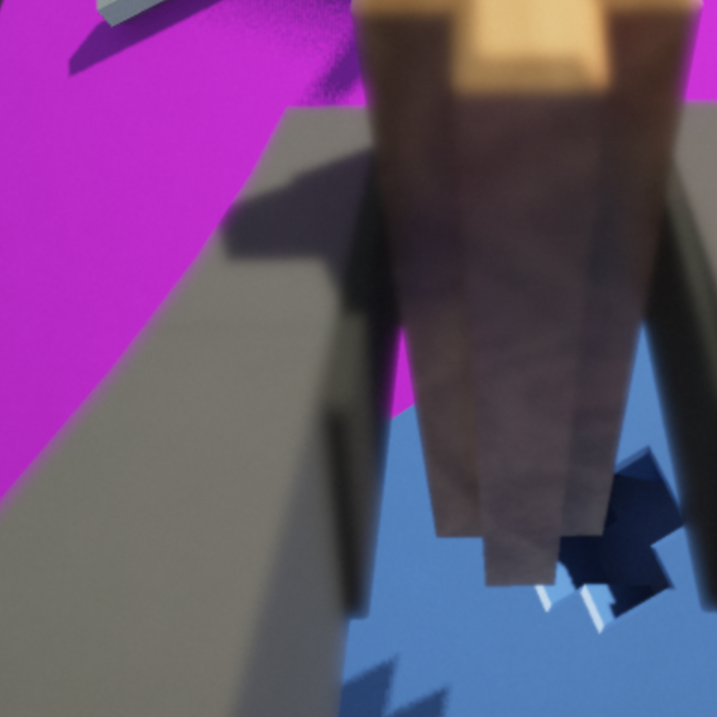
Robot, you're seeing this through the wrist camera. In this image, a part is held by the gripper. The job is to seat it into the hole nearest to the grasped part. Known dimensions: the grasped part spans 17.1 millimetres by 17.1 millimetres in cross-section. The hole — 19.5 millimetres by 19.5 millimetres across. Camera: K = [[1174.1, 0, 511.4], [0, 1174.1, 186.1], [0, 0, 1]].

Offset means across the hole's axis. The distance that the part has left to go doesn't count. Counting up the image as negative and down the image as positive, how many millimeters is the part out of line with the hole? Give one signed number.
-1.3 mm

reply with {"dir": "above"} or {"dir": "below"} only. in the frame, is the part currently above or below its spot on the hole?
{"dir": "above"}

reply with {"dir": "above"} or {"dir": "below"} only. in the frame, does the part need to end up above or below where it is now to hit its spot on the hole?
{"dir": "below"}

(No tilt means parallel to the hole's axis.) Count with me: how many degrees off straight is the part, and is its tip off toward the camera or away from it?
26 degrees, away from the camera.

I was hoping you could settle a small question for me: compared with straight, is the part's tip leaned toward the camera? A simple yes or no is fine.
No

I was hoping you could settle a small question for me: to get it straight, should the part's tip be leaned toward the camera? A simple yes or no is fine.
Yes

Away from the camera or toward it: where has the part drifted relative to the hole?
Away from it

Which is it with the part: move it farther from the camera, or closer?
Move it closer to the camera, 0.8 mm.

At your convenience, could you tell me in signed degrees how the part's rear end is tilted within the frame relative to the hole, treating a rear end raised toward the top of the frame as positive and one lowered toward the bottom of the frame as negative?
+19°

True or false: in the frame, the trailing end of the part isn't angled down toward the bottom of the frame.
True

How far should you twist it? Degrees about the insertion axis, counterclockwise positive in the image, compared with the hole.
+22

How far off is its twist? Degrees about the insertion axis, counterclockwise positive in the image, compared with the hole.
-22
